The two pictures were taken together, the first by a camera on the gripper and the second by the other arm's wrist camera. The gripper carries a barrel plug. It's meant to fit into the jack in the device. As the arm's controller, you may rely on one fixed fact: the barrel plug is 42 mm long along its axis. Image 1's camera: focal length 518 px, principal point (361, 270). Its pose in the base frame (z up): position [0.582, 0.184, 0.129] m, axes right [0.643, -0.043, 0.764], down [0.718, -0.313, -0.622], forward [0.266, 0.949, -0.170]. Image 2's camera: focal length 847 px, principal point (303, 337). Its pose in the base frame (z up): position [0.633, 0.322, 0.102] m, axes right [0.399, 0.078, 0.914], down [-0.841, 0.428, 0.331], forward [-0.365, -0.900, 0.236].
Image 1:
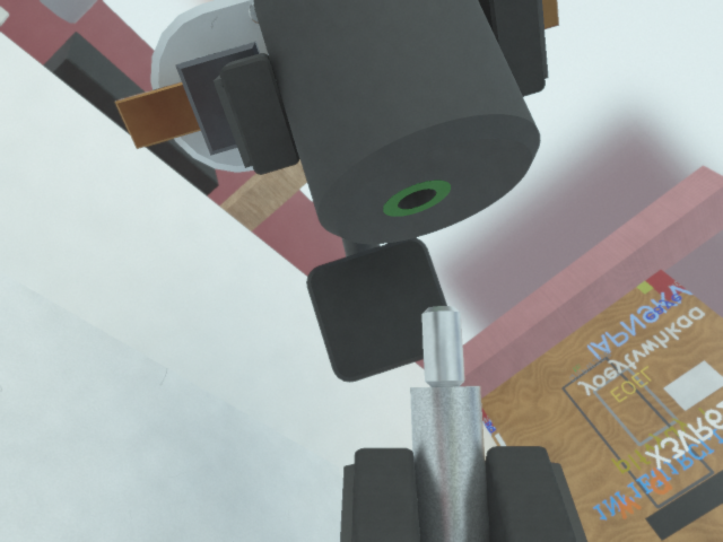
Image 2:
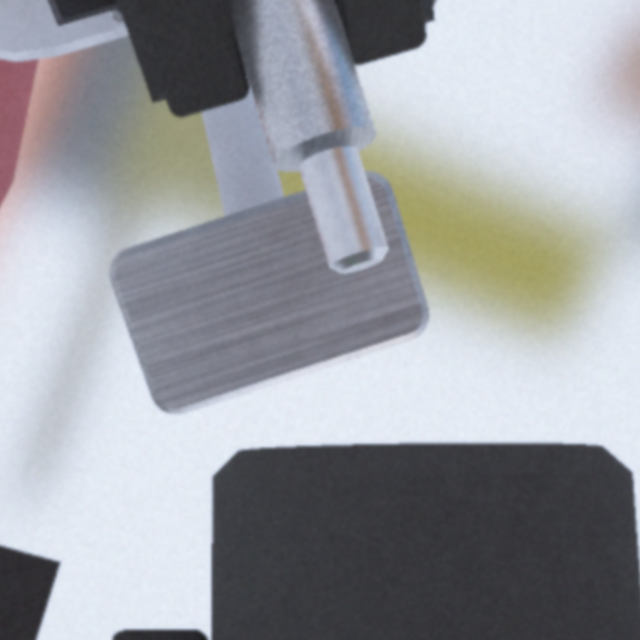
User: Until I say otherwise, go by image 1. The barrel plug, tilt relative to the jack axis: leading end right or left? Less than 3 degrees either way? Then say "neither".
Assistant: Right
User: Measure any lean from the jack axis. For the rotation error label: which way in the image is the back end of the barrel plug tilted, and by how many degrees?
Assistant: Left, 17°
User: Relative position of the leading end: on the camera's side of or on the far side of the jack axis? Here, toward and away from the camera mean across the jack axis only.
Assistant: Far side
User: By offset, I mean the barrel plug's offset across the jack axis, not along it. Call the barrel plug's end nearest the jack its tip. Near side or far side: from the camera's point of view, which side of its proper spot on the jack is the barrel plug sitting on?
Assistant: Far side
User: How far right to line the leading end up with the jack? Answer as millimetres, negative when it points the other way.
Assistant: 2.1
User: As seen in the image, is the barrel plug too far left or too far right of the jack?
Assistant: Too far left
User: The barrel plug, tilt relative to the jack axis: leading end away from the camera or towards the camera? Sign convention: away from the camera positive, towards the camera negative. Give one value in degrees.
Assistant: -1
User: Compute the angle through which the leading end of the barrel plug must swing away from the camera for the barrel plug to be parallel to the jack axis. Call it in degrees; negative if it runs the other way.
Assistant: 1
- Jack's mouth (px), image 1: (416, 199)
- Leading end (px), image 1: (440, 308)
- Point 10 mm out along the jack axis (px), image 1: (439, 260)
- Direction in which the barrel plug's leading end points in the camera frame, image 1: [-0.02, -0.98, 0.22]
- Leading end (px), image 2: (361, 266)
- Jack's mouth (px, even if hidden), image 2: (383, 450)
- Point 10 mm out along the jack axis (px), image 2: (380, 338)
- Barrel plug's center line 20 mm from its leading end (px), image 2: (296, 57)
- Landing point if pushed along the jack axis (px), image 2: (365, 449)
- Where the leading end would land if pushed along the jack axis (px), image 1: (405, 209)
